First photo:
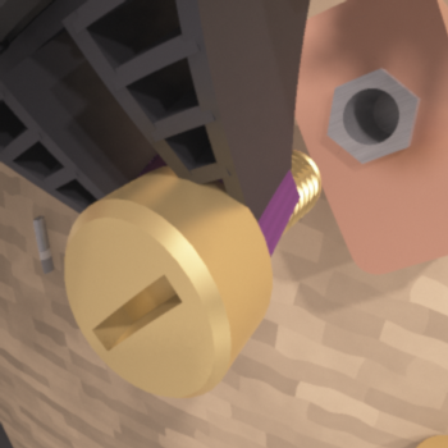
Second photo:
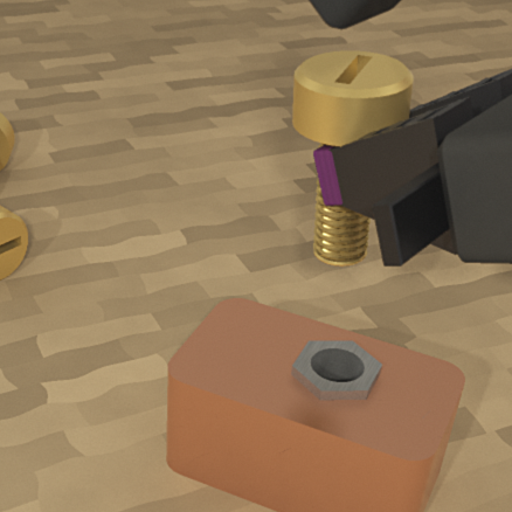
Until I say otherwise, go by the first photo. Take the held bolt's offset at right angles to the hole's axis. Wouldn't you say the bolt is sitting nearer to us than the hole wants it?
No

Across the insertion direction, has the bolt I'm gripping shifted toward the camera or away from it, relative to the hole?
It has shifted away from the camera.

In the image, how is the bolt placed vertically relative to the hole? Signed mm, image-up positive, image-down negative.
-10.9 mm

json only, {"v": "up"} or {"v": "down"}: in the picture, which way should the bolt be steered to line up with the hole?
{"v": "up"}

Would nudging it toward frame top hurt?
No

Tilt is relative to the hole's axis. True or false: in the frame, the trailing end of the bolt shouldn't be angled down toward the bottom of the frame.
True
